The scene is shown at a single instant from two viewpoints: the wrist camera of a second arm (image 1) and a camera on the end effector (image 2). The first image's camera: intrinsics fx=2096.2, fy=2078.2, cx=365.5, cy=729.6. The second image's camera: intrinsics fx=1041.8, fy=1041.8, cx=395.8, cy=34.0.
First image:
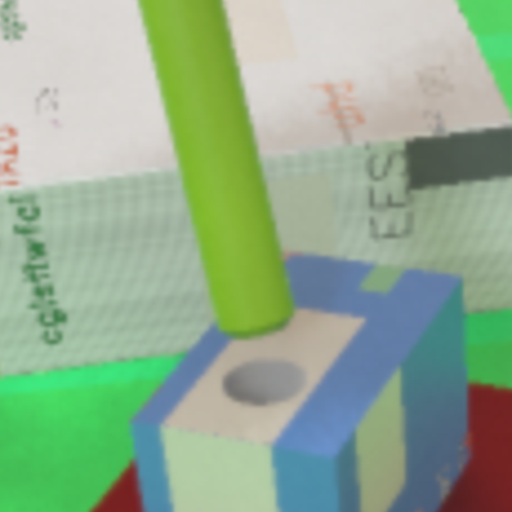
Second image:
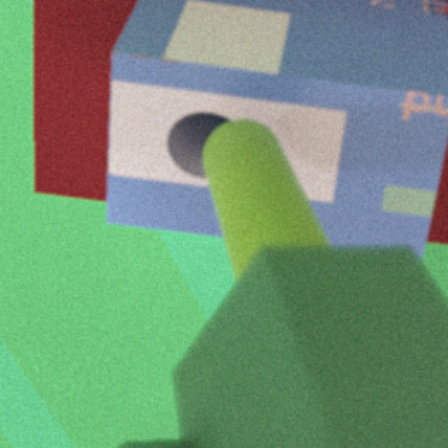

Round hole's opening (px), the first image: [264, 381]
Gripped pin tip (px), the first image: [259, 331]
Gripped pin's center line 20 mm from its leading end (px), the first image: [217, 154]
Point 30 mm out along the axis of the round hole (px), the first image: [237, 134]
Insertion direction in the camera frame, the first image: [0.06, 0.74, 0.67]
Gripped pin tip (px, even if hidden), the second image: [240, 152]
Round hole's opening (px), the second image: [207, 146]
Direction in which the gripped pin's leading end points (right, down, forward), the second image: [-0.27, -0.23, 0.94]
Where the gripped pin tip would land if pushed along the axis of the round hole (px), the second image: [244, 135]
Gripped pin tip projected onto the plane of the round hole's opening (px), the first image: [262, 358]
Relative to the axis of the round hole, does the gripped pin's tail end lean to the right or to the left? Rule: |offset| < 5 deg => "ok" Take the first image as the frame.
Left
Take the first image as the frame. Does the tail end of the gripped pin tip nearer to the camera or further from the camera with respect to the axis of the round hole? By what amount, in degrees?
19 deg further
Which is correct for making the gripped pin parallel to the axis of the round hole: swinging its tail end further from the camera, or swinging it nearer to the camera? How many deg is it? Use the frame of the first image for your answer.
19 deg nearer
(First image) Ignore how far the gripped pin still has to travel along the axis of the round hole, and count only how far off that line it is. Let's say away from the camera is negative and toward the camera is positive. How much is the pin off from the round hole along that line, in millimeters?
-4.9 mm
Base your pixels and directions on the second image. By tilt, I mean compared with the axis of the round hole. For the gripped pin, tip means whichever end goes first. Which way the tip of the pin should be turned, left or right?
It should be turned to the right.
